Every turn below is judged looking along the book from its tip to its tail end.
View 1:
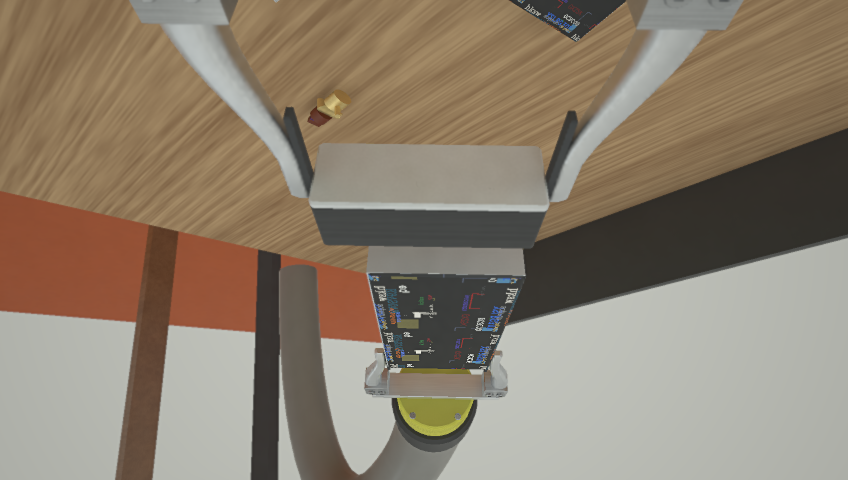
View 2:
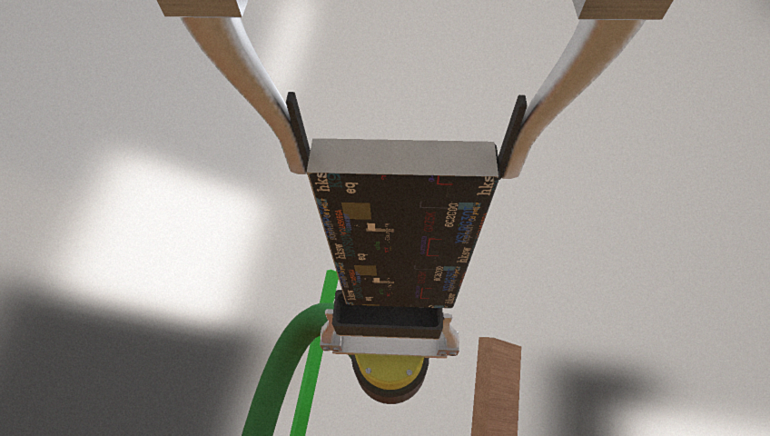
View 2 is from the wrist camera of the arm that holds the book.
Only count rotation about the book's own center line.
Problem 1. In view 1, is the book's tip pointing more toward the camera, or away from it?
Toward
